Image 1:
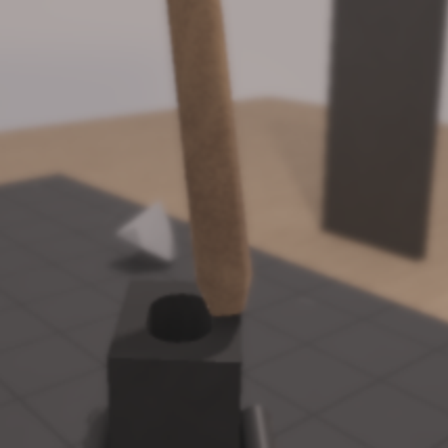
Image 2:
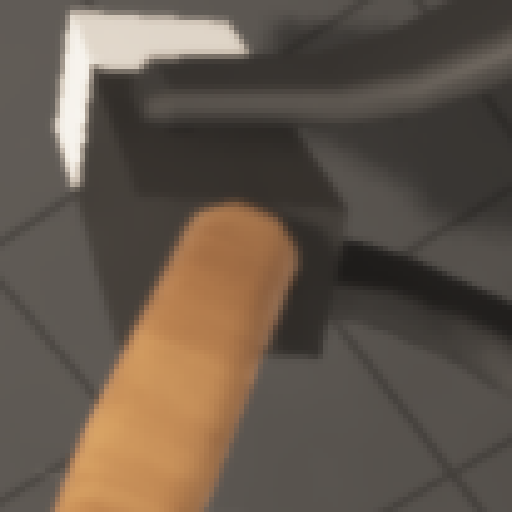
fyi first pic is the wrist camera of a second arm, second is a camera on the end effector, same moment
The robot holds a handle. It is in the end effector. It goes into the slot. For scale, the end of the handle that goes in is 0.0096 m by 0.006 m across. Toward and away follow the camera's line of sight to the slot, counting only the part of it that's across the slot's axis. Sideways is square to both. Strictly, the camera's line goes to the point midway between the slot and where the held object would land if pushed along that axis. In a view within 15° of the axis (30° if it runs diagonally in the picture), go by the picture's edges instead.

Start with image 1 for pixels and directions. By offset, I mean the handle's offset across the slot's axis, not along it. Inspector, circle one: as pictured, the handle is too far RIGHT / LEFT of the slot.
Right
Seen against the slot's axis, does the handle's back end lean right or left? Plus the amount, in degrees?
left, 7 deg
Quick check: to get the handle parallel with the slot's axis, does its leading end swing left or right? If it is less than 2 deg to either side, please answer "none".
left
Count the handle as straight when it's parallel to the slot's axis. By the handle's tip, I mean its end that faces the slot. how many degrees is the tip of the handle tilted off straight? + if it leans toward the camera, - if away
+22°
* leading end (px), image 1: (228, 311)
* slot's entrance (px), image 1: (180, 316)
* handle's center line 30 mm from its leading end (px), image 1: (200, 60)
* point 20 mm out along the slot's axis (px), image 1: (180, 157)
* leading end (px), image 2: (250, 225)
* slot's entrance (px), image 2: (231, 279)
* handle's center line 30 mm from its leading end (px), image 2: (164, 421)
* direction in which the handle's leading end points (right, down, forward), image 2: [0.36, -0.44, 0.82]
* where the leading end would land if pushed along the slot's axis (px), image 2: (247, 220)
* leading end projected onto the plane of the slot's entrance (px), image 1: (228, 320)
